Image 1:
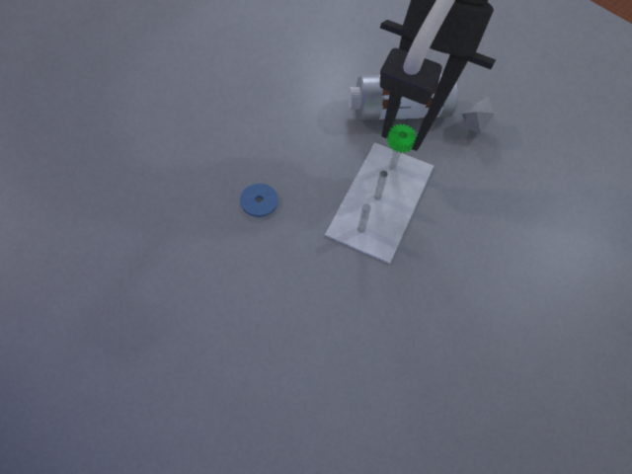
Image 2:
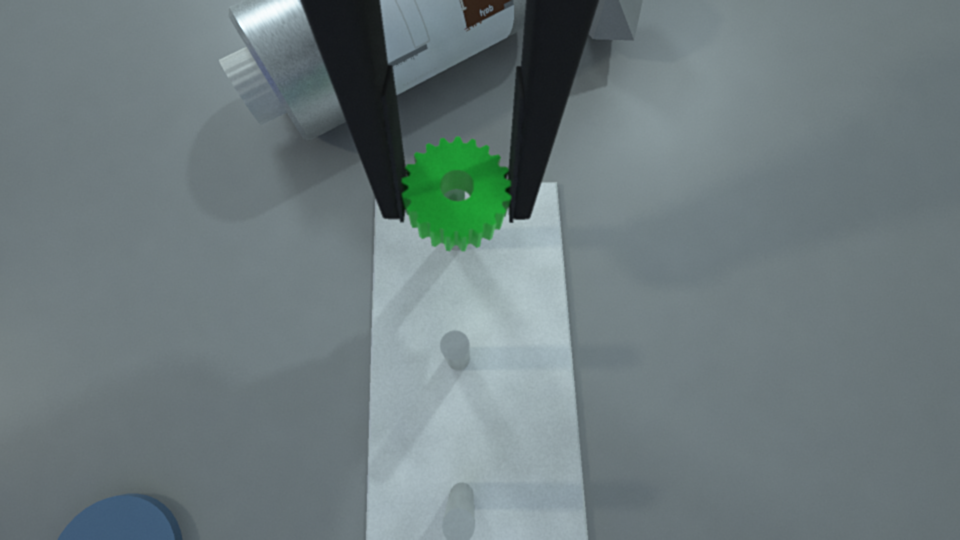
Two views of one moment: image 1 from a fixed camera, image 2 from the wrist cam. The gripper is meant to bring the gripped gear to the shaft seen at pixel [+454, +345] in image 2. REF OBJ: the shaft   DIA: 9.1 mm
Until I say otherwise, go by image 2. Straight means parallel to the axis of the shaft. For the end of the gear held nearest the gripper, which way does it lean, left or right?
right
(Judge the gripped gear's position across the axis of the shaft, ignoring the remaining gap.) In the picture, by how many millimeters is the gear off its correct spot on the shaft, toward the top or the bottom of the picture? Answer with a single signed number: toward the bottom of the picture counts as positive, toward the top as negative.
-43.0 mm
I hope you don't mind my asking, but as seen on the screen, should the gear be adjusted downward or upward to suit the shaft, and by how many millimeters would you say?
Downward, 43.0 mm
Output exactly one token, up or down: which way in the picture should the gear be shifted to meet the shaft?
down
